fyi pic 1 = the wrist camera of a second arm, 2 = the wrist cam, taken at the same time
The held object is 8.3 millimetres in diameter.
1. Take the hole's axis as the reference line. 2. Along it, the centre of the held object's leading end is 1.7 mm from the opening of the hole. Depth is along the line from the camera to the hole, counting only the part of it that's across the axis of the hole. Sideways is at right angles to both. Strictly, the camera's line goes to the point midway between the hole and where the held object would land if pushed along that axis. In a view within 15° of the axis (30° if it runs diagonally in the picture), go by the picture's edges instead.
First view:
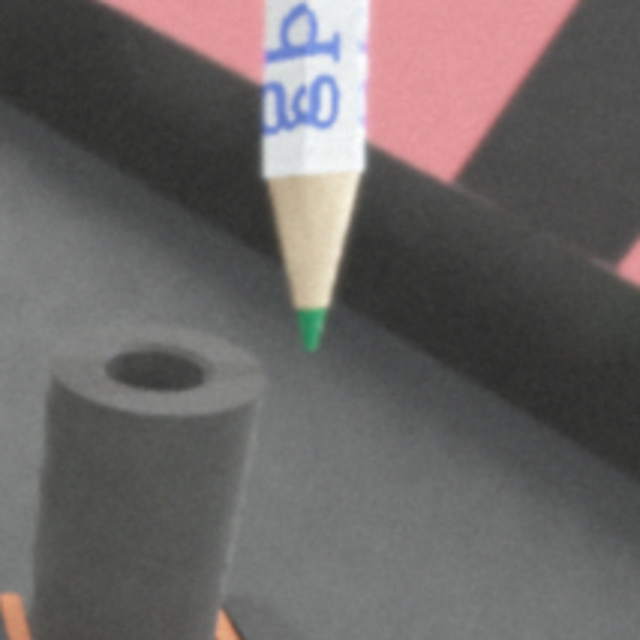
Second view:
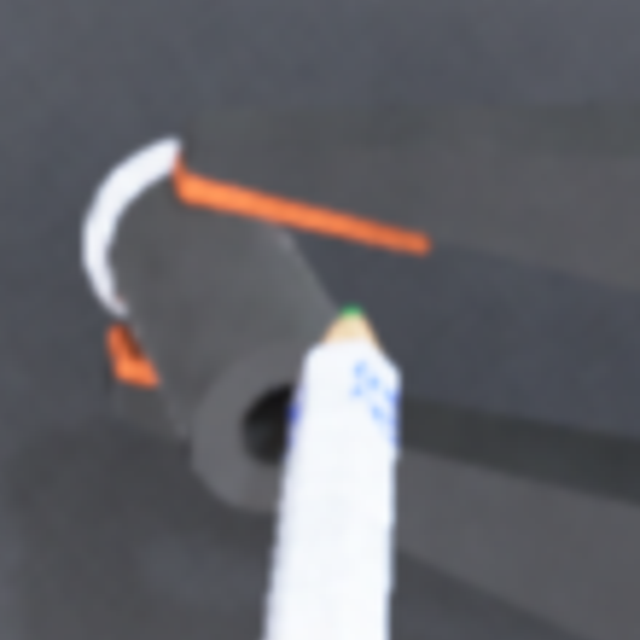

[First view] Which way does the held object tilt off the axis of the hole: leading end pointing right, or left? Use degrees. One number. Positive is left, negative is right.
-9
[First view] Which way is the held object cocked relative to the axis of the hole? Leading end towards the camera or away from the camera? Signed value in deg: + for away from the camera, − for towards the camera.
-16
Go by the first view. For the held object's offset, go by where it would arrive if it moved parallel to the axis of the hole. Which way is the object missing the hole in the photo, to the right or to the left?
It's missing it to the right.
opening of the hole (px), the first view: (155, 365)
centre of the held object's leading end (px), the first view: (310, 348)
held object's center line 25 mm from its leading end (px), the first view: (315, 47)
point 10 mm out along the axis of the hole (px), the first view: (170, 258)
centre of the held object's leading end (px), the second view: (351, 311)
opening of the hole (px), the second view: (288, 427)
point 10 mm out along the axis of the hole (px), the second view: (317, 479)
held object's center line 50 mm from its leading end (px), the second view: (327, 592)
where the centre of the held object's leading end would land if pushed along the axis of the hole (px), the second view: (346, 303)
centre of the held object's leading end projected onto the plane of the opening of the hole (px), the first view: (306, 366)
